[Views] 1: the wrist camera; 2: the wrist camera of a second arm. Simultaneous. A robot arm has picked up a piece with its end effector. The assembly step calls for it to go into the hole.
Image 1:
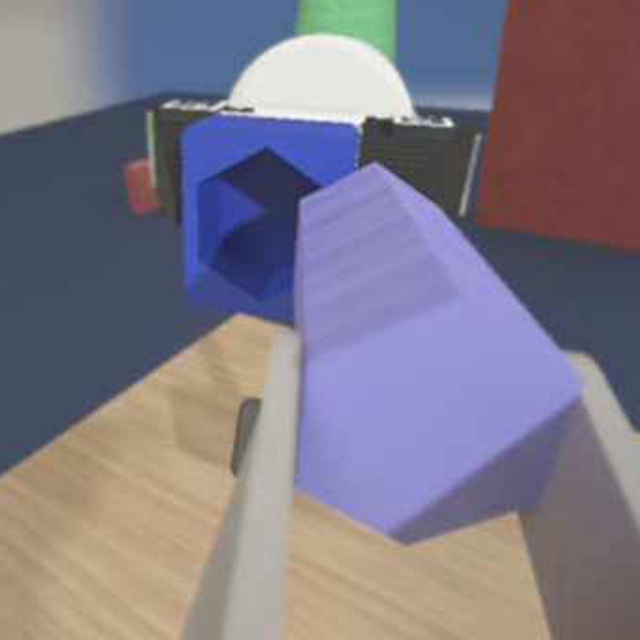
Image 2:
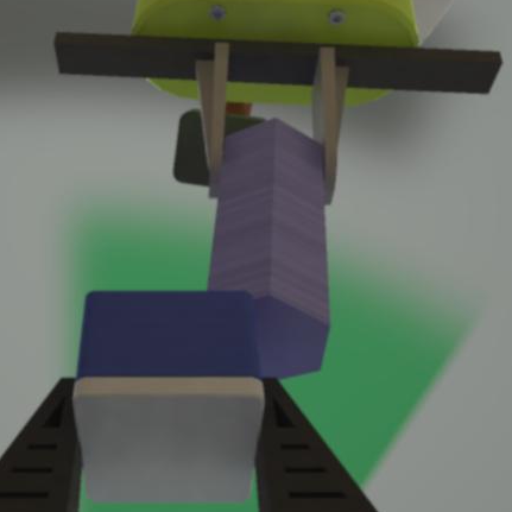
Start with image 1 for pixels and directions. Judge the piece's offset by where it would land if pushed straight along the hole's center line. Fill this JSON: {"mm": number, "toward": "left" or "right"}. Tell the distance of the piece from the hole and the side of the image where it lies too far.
{"mm": 19.5, "toward": "right"}
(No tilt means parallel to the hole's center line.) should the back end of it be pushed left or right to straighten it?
left
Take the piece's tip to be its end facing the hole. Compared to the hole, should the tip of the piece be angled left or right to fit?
Right.
